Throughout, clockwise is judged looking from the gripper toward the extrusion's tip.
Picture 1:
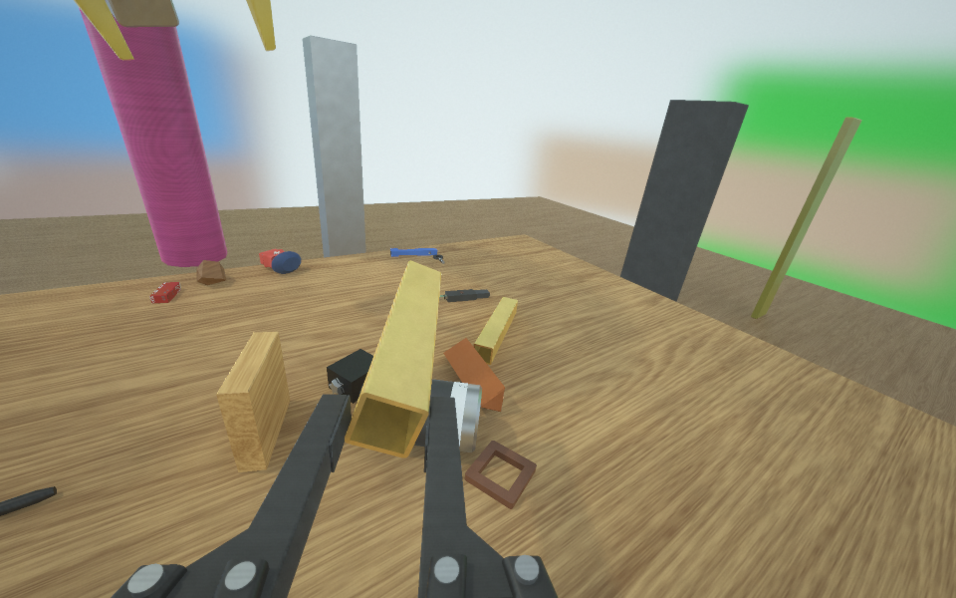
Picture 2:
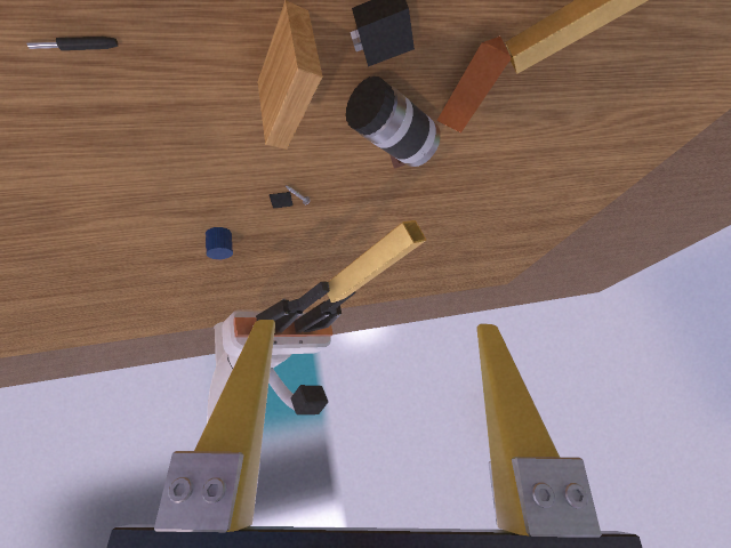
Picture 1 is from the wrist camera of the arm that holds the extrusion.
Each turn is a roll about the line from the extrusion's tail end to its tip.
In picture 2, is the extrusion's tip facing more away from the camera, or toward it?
toward

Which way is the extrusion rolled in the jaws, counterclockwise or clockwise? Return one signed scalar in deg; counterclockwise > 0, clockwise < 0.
-18.9
